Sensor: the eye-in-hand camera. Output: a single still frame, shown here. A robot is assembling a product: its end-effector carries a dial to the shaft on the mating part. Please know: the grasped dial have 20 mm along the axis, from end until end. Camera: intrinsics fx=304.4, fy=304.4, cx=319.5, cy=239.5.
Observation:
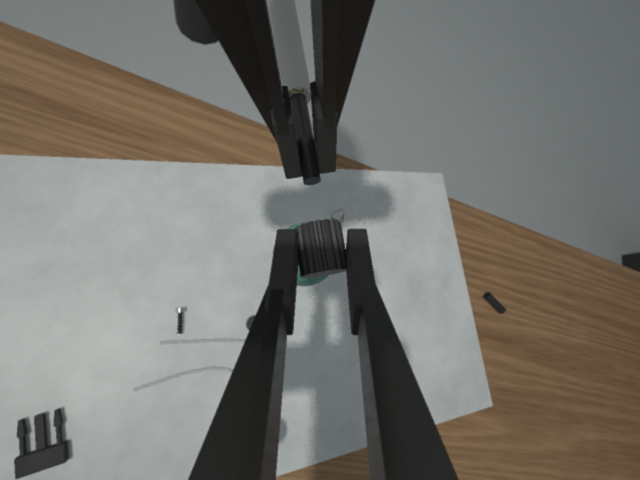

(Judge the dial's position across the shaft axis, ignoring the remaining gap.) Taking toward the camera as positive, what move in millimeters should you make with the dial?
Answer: -9.7 mm
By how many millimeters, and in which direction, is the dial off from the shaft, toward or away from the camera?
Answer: 9.7 mm toward the camera
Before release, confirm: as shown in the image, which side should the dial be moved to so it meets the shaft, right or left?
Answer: Right
